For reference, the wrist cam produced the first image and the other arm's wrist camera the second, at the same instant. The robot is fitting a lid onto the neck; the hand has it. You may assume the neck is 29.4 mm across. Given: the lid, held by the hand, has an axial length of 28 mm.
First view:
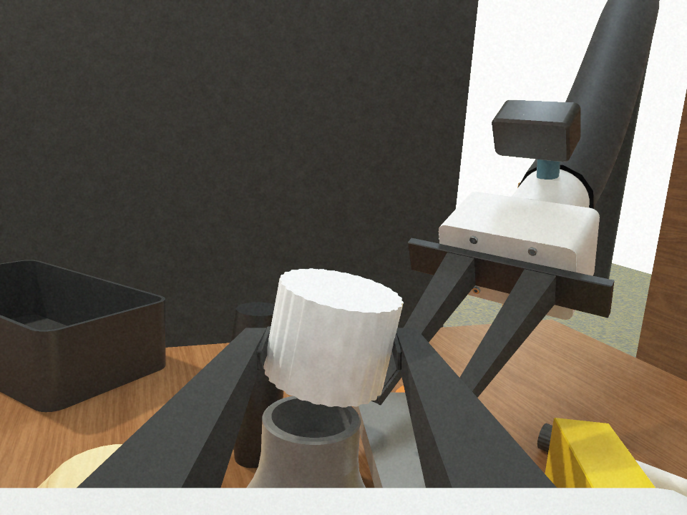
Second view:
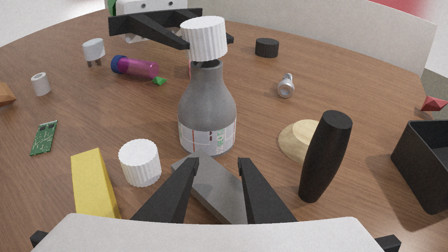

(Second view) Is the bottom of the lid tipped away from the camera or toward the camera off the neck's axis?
away
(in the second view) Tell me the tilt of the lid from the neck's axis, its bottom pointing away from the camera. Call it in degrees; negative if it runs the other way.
+3
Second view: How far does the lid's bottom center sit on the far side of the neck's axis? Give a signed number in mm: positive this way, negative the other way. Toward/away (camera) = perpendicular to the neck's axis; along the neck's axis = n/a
-5.0
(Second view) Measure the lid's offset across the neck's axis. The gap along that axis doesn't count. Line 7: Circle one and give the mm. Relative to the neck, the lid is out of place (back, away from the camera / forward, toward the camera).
Forward, toward the camera, 5.0 mm
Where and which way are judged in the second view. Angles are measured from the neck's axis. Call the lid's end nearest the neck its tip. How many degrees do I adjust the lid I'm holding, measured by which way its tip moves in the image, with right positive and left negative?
-7°
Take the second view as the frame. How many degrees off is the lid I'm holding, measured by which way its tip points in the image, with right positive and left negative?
7°
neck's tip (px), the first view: (312, 416)
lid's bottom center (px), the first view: (323, 375)
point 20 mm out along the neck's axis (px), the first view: (315, 353)
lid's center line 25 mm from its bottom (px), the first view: (339, 297)
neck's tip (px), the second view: (206, 62)
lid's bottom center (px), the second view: (206, 52)
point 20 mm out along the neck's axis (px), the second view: (206, 41)
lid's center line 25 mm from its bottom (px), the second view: (202, 25)
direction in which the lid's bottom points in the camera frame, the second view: [0.10, 0.76, 0.64]
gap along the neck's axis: 11.4 mm
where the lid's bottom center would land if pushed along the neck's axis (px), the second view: (206, 64)
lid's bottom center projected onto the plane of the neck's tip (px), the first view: (321, 409)
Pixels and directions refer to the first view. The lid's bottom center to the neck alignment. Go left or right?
left
